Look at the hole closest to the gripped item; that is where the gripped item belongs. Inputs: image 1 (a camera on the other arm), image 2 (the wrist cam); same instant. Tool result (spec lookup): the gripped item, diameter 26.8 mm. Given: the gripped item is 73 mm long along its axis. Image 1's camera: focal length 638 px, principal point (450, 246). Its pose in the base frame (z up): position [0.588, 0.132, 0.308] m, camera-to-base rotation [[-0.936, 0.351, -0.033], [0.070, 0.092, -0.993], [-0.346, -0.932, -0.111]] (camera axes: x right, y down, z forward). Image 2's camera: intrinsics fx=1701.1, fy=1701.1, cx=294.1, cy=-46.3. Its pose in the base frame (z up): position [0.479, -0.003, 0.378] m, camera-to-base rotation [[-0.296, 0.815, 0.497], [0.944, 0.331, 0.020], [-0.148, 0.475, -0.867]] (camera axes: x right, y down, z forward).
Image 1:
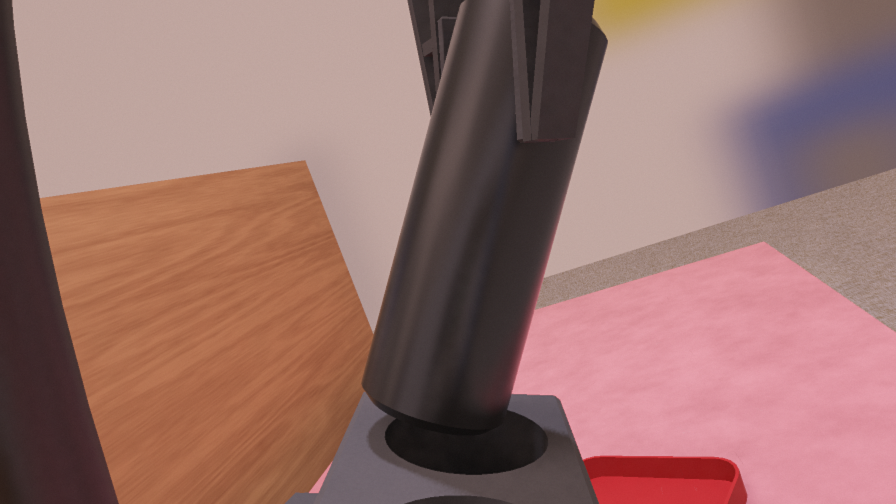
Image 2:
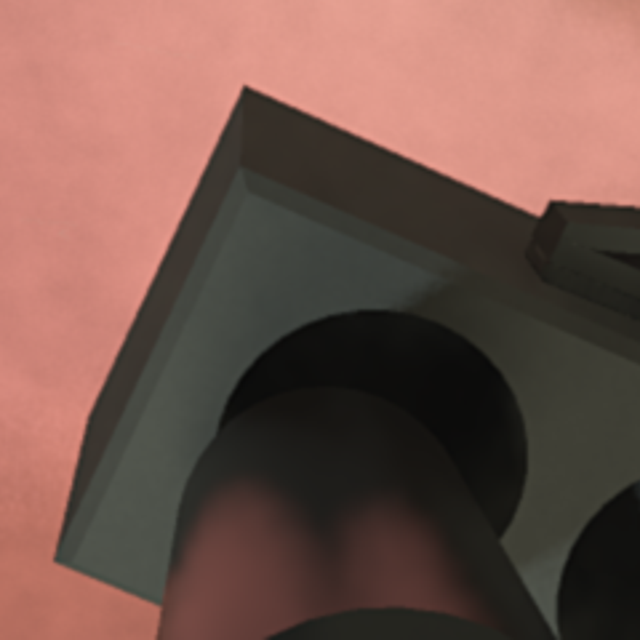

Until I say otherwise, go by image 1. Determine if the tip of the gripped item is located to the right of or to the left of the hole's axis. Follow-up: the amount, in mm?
7 mm left

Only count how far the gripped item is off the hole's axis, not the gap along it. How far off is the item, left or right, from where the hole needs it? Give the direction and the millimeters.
7 mm left

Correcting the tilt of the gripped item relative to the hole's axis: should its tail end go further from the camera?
no

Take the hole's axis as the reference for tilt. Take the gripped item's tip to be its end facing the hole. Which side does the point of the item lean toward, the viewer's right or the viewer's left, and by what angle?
The viewer's left, 13°

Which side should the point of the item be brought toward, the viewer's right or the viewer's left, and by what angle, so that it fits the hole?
The viewer's right, 13°

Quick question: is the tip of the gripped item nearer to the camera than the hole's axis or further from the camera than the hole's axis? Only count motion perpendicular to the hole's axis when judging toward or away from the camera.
further

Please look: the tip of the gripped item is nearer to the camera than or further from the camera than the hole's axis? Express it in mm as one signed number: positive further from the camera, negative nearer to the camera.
2

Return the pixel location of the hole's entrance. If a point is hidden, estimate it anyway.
(466, 434)

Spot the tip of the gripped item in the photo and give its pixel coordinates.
(430, 408)

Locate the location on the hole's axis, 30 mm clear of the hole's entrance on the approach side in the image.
(471, 270)

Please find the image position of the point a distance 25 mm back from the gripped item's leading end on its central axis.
(465, 276)

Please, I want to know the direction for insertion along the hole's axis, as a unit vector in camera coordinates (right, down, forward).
[-0.03, 0.99, 0.14]

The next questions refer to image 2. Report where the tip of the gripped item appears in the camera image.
(323, 533)

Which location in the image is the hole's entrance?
(371, 459)

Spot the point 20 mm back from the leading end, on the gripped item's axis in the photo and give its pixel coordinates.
(334, 596)

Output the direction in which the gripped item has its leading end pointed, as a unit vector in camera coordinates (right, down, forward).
[-0.03, 0.09, 1.00]

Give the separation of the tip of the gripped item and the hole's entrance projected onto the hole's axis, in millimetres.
4

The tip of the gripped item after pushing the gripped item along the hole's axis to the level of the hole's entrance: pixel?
(322, 513)

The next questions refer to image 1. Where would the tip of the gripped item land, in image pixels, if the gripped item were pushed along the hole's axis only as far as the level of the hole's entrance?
(429, 428)

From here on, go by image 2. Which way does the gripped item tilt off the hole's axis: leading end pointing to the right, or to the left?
left

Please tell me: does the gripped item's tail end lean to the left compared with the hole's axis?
no

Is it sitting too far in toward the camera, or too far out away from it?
Too far out away from it

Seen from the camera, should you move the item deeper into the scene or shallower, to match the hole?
Shallower
